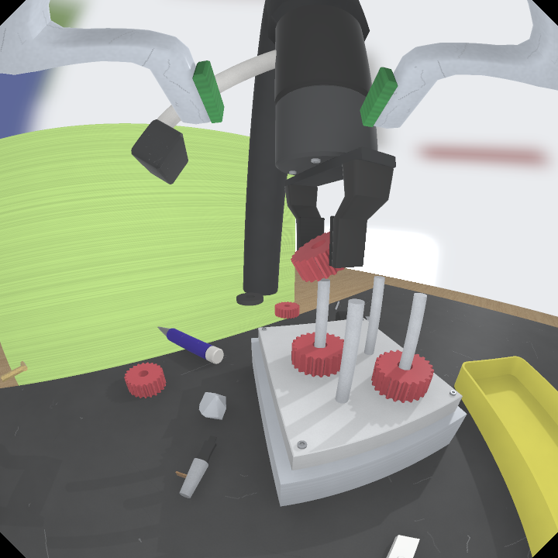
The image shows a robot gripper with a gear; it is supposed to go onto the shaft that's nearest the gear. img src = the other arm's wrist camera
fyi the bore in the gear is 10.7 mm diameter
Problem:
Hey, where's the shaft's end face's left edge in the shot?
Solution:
[318, 279]

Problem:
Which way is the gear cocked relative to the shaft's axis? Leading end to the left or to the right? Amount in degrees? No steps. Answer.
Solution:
29 deg right

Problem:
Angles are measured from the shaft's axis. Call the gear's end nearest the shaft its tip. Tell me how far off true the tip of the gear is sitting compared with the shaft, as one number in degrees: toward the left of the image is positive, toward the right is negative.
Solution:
-29°

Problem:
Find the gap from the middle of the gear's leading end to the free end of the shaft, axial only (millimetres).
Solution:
10.6

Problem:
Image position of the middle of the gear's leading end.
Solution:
[328, 263]

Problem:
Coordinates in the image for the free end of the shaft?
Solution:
[324, 279]

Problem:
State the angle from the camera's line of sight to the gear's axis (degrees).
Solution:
69

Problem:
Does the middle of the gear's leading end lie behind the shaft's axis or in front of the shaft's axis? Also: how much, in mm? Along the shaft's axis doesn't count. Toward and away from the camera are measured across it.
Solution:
Hard to tell from this view: somewhere between 3.0 mm in front and 9.0 mm behind. I'd look again from closer, or from another side.

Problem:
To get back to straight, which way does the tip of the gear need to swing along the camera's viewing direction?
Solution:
Toward the camera

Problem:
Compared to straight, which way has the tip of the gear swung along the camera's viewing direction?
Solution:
Away from the camera

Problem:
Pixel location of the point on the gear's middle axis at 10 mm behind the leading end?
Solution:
[321, 250]

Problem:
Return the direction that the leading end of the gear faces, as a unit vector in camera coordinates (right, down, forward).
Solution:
[0.51, 0.80, 0.31]

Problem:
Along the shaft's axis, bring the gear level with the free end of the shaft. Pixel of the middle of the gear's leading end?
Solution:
[328, 279]

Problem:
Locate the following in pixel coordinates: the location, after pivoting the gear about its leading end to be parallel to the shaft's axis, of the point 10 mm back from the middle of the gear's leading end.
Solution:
[329, 247]

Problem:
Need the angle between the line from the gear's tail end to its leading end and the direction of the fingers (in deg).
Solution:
32
